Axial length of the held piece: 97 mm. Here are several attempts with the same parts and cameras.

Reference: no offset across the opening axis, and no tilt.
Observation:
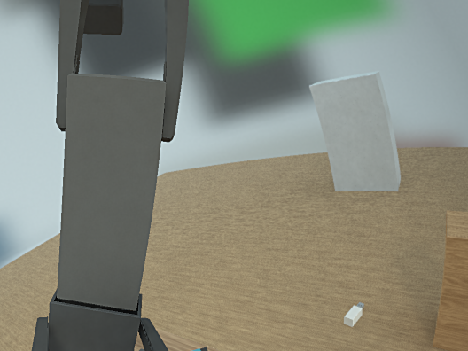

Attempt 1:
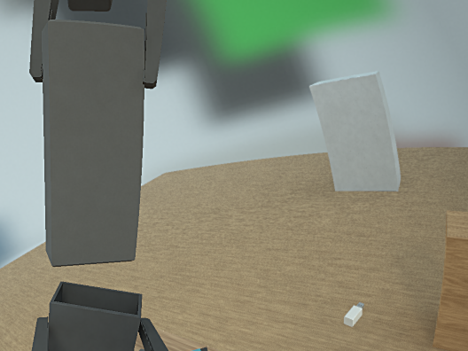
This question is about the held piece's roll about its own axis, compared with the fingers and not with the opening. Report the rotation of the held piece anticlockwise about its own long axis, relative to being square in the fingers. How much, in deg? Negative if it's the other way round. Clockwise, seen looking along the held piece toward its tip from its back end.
+24
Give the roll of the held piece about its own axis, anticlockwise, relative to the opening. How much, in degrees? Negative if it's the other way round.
+24
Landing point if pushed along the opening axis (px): (85,298)
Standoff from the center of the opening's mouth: 20.7 mm

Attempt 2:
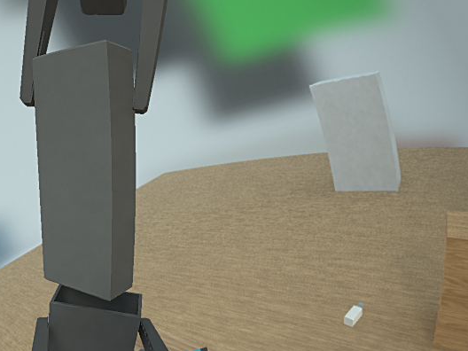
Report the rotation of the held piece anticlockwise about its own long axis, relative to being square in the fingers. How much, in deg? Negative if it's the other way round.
-24
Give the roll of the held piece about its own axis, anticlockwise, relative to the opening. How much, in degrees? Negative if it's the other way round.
-29
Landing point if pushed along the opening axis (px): (84,304)
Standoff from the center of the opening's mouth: 10.5 mm
